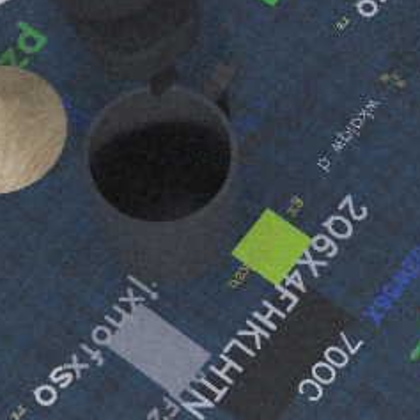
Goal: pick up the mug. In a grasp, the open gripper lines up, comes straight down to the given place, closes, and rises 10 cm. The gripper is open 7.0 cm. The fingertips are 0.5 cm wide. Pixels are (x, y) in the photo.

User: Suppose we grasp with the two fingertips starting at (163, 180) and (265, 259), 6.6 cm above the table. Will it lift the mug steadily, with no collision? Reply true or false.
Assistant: true
